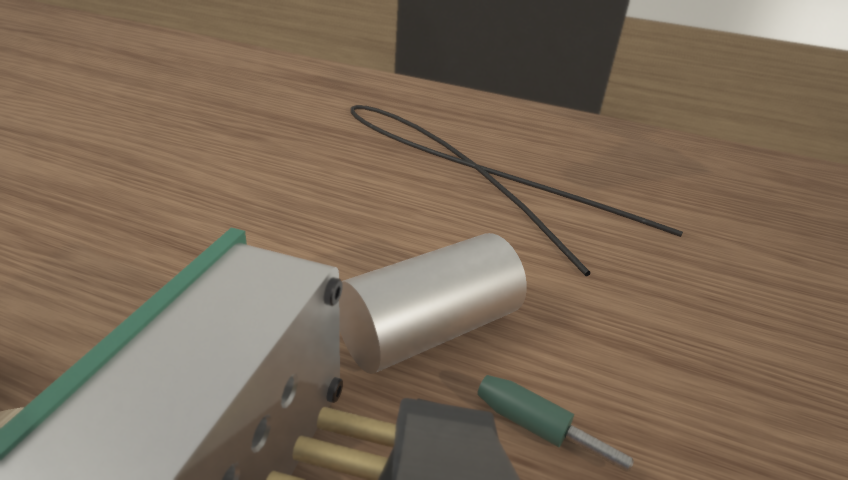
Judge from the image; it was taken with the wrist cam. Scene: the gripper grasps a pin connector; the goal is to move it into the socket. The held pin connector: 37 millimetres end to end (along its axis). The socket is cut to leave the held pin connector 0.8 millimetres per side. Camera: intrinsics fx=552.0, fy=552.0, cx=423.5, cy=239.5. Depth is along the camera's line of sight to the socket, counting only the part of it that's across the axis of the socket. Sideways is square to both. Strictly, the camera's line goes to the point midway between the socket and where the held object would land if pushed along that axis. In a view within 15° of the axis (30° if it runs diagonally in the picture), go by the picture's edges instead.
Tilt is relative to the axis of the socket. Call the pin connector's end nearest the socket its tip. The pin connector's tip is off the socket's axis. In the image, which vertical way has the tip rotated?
Down
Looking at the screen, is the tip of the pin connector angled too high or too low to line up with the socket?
Too low
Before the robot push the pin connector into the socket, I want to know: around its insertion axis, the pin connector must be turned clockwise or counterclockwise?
Counterclockwise
